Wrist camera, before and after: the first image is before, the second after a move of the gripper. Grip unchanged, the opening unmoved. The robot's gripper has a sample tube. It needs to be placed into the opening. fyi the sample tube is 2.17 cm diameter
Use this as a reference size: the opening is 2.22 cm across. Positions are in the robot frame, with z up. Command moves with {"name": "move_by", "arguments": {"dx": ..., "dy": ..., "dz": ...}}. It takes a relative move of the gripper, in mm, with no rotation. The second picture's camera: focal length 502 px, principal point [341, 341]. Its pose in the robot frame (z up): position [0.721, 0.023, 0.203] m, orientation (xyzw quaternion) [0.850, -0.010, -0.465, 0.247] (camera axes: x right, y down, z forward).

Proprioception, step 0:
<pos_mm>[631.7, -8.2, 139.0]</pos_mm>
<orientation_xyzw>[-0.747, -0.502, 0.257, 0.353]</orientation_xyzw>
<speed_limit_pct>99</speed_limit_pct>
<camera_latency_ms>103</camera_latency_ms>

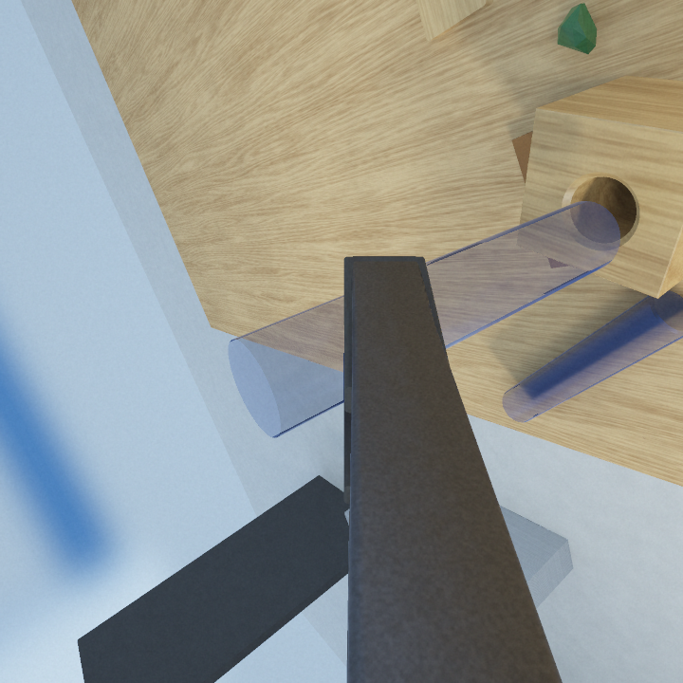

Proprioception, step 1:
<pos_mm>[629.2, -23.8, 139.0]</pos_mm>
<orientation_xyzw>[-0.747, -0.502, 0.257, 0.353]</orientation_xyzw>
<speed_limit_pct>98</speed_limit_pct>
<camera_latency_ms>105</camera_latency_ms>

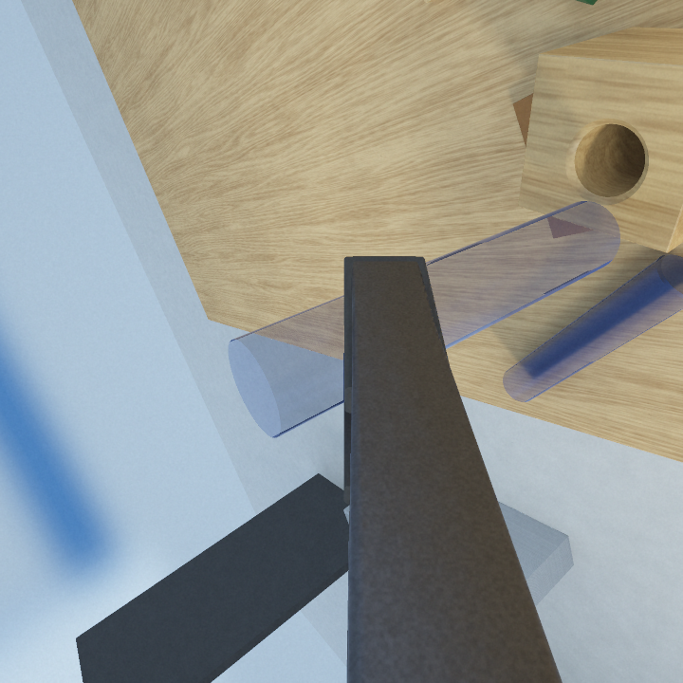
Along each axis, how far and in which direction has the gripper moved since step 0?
[-2.5, -15.6, 0.0]

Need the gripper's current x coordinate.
629.2
